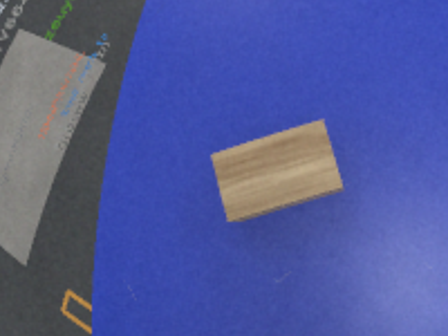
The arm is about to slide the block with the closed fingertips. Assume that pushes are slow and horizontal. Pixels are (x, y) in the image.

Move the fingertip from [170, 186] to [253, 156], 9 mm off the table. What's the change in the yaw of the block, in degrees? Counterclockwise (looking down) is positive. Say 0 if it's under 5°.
-16
